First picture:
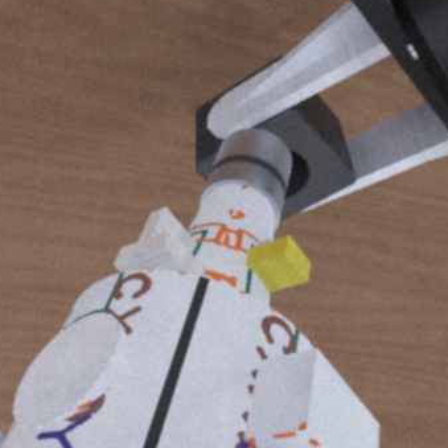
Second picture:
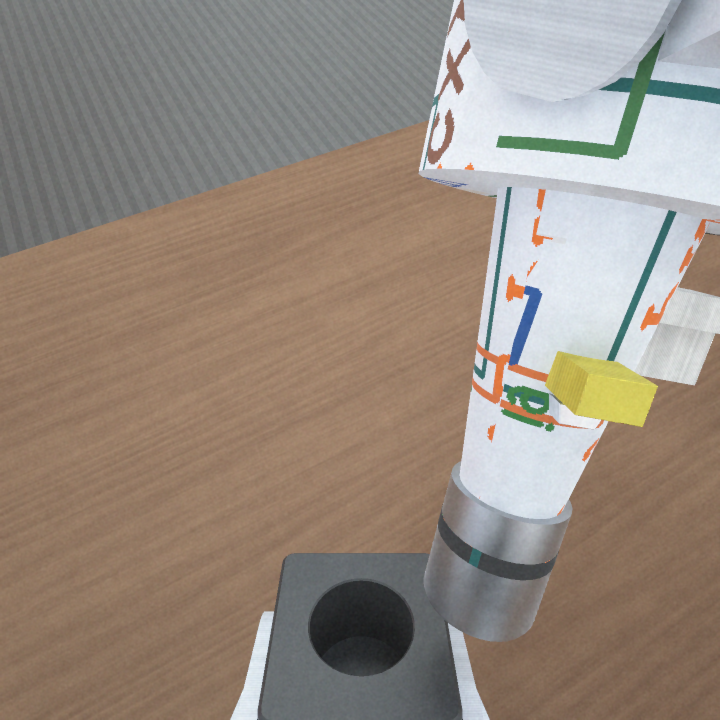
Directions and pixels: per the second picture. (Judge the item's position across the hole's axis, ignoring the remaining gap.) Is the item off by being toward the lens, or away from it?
Toward the lens, 2.5 mm.
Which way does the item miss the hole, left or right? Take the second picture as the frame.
right
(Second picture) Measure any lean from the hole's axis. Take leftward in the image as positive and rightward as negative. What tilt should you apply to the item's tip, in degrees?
-9°
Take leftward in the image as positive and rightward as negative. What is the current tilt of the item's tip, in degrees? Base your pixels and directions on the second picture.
9°
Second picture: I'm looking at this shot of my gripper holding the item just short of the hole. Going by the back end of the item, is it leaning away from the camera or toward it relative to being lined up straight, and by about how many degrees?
Away from the camera, 12°
